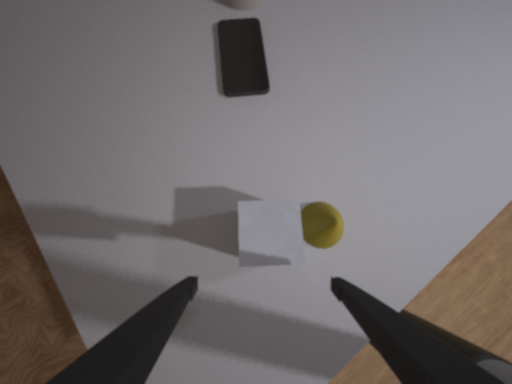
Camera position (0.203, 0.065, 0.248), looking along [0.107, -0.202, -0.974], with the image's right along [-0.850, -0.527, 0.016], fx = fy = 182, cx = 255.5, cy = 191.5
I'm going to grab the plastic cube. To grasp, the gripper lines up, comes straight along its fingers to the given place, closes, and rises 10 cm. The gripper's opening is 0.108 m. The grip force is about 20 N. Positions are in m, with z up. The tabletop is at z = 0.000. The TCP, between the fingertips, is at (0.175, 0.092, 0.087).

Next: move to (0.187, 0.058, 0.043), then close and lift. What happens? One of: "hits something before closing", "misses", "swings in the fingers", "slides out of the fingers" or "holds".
holds
